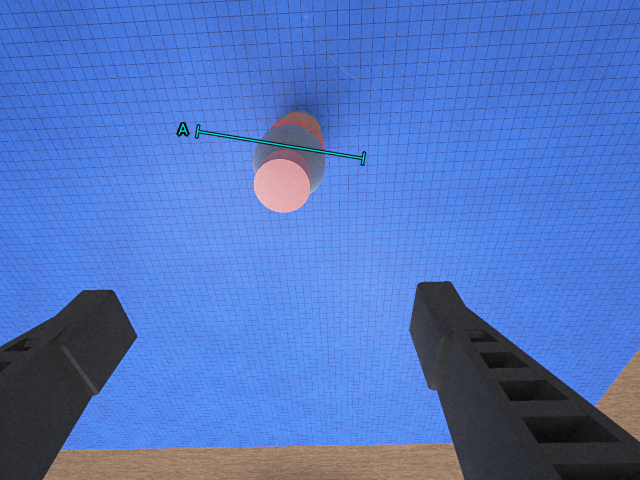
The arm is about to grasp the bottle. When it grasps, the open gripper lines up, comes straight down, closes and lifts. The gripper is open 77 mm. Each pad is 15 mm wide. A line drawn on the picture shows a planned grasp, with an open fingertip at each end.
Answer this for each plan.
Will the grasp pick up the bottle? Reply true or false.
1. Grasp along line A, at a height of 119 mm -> false
